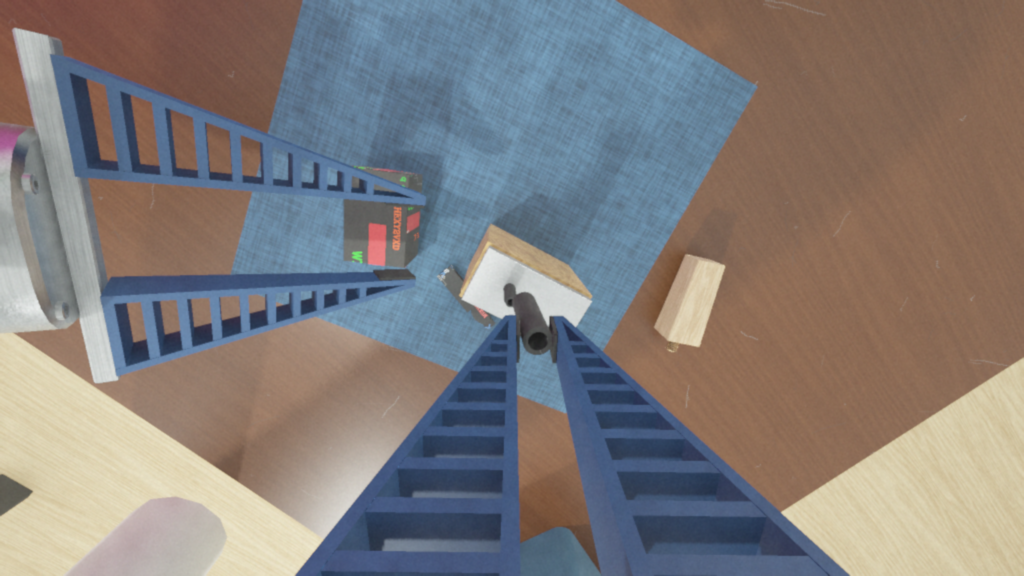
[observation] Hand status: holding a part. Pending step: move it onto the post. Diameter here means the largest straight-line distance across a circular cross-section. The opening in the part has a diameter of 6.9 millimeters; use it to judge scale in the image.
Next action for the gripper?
Swing the part's tail end 3° to the left, pivoting on its leading end. Shift the part 5.8 mm to the left and 1.1 mm further from the camera. Then push it straight on.

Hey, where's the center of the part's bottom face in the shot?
[524, 302]

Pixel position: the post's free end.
[510, 302]

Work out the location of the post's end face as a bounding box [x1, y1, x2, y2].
[505, 297, 516, 307]

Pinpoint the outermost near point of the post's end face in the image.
[510, 297]

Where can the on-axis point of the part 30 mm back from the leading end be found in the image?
[534, 331]

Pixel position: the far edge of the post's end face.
[511, 307]

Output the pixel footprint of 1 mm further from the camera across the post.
2.1

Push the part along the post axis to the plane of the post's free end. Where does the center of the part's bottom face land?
[523, 298]

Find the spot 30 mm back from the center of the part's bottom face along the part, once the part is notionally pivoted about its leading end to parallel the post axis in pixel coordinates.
[529, 331]

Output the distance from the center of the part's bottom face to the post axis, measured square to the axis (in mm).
5.9 mm
